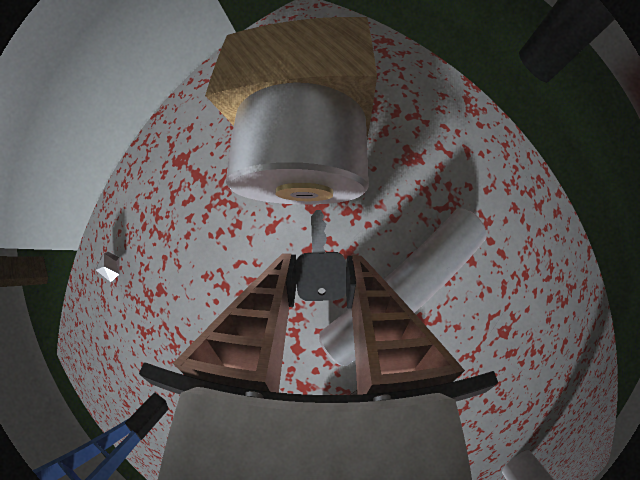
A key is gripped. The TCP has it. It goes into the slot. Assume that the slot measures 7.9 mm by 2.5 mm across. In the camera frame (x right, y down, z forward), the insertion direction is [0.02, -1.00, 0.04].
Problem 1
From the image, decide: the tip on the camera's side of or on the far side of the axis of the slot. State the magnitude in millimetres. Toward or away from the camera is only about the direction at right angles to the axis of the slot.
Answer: 2 mm to the far side
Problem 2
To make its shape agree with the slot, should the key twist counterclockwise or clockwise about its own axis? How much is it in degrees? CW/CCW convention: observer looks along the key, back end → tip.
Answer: Can't tell exactly from this view: probably between 0 deg and 31 deg counterclockwise. A closer look or another angle would help.
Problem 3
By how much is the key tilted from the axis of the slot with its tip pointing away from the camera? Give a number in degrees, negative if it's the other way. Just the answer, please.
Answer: -10
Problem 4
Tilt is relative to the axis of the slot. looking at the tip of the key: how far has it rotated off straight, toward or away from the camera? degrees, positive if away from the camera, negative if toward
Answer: -10°
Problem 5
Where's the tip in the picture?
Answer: x=318, y=209
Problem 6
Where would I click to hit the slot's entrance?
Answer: x=304, y=195
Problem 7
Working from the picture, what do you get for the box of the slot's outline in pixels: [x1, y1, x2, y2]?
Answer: [295, 194, 312, 196]
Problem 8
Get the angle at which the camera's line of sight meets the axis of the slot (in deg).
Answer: 77
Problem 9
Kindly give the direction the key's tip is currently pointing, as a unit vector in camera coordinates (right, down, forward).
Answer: [-0.04, -0.99, -0.13]
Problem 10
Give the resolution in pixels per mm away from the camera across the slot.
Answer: 0.5
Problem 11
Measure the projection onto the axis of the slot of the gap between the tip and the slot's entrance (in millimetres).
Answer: 7
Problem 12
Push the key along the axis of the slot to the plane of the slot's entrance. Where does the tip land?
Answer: x=318, y=196
